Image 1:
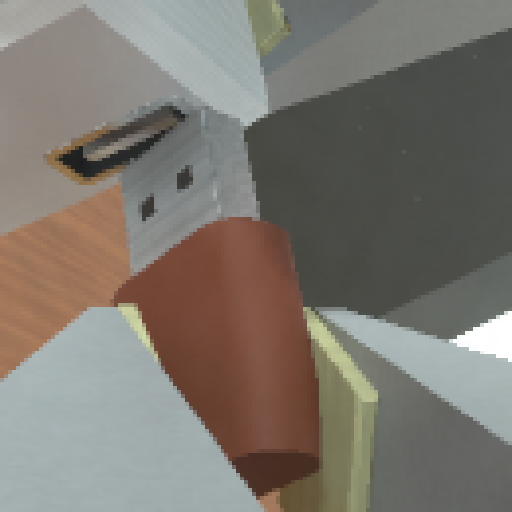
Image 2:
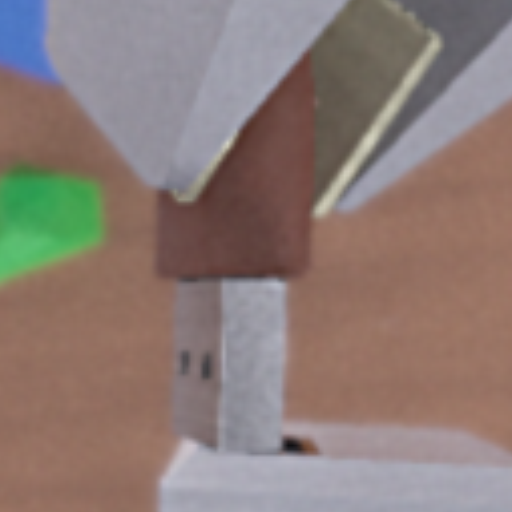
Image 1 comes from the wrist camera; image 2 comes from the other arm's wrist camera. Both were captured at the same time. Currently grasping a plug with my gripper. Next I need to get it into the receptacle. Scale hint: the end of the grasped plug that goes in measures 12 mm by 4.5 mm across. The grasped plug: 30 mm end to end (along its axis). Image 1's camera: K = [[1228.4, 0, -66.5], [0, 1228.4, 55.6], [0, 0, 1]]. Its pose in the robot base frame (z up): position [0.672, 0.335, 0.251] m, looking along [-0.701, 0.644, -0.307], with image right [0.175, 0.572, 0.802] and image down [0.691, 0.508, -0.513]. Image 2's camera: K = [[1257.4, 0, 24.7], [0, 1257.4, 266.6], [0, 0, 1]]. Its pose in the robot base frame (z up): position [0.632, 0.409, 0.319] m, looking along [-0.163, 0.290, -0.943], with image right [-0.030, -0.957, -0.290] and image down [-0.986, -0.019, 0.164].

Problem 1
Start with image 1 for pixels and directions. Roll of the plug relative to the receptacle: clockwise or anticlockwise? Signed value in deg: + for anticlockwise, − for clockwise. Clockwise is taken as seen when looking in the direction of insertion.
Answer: 20
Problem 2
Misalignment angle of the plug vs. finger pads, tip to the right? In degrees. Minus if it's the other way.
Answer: 0
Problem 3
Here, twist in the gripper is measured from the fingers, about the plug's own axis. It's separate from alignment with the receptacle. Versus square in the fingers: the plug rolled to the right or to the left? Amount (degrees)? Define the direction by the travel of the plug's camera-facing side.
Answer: 28° right
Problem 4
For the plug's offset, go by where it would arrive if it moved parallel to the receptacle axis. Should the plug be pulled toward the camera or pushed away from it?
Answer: pulled
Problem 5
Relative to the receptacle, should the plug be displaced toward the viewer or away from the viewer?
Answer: Toward the viewer
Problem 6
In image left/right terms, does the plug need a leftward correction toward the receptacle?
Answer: Yes
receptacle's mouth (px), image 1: (126, 142)
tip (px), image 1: (178, 145)
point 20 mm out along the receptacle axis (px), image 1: (152, 353)
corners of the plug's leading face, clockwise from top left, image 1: (118, 171), (200, 103), (242, 117), (158, 184)
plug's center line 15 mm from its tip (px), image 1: (201, 298)
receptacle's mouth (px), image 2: (267, 444)
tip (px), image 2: (223, 444)
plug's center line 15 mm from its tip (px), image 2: (228, 237)
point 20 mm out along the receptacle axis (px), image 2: (274, 177)
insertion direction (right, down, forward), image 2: [-0.03, 1.00, -0.04]
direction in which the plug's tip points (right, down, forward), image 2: [-0.03, 1.00, -0.04]
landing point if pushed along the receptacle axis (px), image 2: (223, 446)
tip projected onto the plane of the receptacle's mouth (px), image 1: (178, 144)
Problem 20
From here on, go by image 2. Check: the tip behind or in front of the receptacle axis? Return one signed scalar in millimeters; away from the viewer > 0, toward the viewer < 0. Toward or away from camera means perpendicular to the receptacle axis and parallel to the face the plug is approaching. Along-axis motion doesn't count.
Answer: -3.3
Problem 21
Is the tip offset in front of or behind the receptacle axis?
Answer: in front
